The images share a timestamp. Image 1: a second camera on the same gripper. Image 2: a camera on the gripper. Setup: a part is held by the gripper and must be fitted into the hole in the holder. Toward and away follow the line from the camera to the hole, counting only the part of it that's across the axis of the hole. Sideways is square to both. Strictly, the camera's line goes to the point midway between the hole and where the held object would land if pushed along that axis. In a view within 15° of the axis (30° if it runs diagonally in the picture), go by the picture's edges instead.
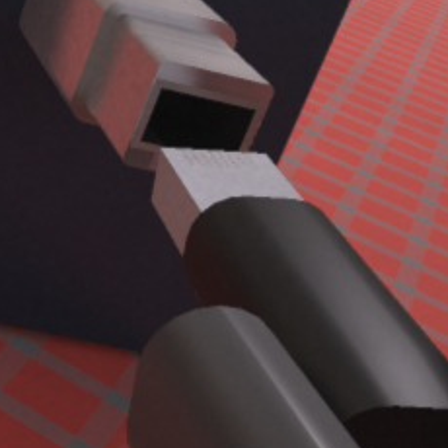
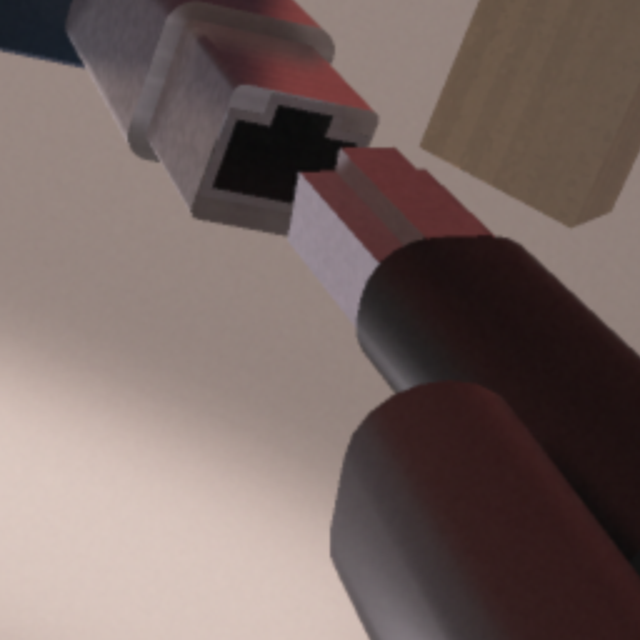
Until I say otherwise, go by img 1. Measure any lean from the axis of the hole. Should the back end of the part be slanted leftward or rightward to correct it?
It should be slanted rightward.
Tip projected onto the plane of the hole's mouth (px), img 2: [312, 151]
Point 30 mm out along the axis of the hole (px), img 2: [425, 353]
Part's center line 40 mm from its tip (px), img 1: [372, 416]
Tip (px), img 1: [207, 176]
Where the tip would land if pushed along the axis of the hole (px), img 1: [175, 136]
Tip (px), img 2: [355, 203]
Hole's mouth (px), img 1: [197, 125]
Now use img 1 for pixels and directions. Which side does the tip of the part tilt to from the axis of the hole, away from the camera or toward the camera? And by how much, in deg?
Away, 3°
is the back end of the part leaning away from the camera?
no
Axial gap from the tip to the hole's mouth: 10.0 mm
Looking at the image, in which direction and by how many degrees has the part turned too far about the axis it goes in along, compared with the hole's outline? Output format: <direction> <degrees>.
counterclockwise 12
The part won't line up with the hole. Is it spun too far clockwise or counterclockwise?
It's spun 12° too far counterclockwise.
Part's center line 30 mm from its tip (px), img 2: [555, 423]
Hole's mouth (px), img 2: [284, 165]
